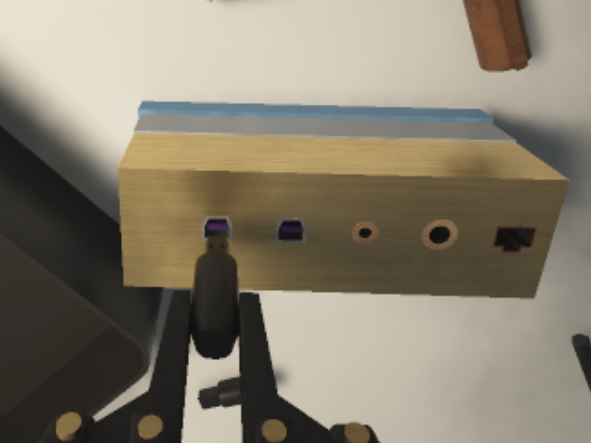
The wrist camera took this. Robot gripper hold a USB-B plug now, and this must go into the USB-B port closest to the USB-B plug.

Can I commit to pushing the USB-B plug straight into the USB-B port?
Yes. It's lined up and straight, so push it straight in.
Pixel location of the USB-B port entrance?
(217,228)
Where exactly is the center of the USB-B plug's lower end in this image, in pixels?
(216,245)
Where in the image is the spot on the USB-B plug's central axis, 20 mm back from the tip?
(215,286)
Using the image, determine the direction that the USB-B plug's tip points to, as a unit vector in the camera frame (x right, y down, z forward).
[0.02, -0.35, 0.94]
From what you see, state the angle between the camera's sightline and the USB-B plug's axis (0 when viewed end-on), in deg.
33.8
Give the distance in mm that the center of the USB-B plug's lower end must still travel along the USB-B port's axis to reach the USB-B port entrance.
10 mm
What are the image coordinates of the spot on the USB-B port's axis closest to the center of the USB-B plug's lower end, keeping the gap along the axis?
(216,245)
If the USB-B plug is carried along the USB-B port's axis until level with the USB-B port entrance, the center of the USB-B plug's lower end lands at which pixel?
(217,228)
